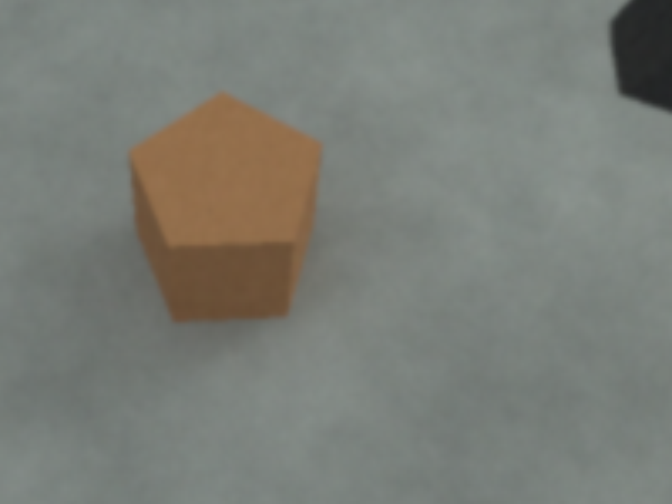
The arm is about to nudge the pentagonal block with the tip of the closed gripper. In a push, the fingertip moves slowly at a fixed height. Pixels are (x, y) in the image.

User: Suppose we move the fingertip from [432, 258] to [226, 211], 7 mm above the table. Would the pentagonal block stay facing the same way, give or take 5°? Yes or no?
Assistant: No
